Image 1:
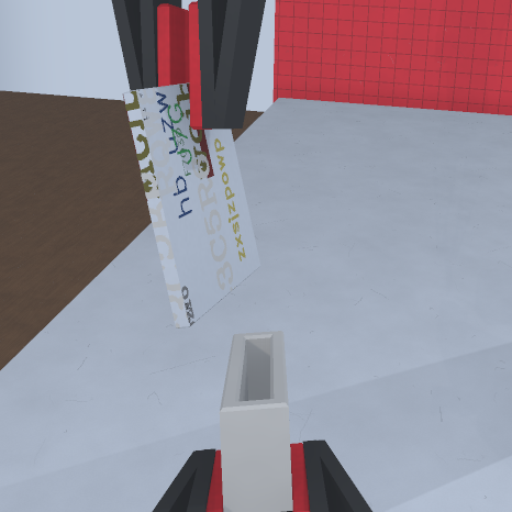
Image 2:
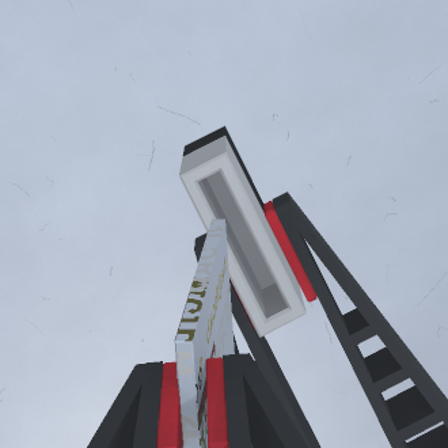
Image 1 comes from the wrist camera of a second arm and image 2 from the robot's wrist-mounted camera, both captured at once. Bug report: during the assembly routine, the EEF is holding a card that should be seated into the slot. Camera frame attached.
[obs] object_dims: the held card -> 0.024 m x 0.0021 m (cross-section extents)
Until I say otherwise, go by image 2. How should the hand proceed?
Tilt the card's rear end 7.6° right and 6.8° to the near side, pivoting on its leading end. Turn it 23.0° counterclockwise, as seen from its rear end. Shift the card 3.5 mm right and 3.1 mm to the near side. Then push it straight in.
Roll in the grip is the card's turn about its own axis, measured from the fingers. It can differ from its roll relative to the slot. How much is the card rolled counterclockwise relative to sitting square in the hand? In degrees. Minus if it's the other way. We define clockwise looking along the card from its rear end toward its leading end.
0.3
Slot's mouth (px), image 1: (256, 363)
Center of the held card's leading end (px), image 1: (223, 294)
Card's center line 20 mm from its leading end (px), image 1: (194, 164)
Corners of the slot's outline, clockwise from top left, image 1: (245, 336), (270, 335), (270, 397), (238, 400)
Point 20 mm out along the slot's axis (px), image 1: (251, 232)
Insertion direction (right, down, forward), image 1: [0.04, 1.00, -0.01]
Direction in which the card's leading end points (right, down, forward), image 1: [0.20, 0.98, 0.06]
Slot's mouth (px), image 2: (243, 245)
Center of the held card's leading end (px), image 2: (223, 292)
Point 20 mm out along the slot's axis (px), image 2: (247, 294)
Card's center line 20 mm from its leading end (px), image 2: (205, 373)
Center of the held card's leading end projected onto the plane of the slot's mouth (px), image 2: (223, 265)
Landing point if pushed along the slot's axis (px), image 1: (226, 368)
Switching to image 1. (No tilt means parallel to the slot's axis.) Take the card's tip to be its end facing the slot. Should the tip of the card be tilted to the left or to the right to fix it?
The tip should be tilted to the left.
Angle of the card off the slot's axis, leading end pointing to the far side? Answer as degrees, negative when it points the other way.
2.7
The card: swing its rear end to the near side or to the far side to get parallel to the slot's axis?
Far side
